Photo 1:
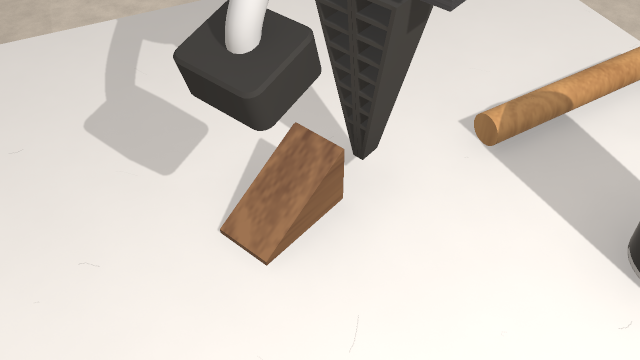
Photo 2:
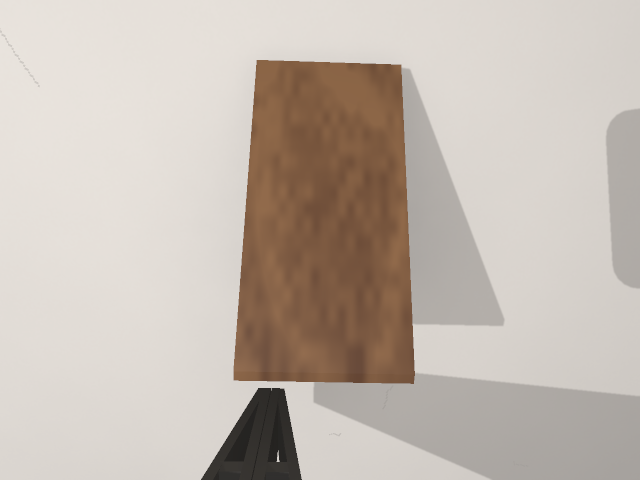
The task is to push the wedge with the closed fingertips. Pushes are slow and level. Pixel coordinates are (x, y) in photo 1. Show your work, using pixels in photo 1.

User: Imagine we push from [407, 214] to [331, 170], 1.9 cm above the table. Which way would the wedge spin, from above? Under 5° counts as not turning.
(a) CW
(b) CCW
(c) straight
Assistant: Center of mass: [293, 190]
Looking along the push, its line passes 2.0 cm right of the center of mass.
Pushing on the right turns it counterclockwise.
Answer: b
